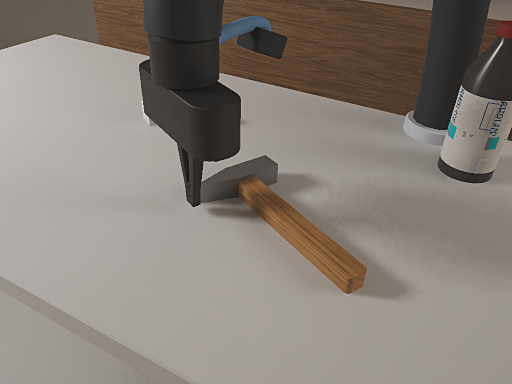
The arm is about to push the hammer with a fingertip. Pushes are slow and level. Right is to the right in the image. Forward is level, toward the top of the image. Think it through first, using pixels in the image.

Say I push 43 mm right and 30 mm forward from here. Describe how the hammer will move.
Center of mass: (248, 183)
Path: (193, 202) to (232, 188)
Looking along the push, its line passes 2 mm left of the center of mass.
The fingertip meets that side 74° from head-on, so it slides along it, and the force ends up left of the center of mass.
That turns it clockwise.
Answer: It slides, and turns clockwise by about 10° (seen from above).
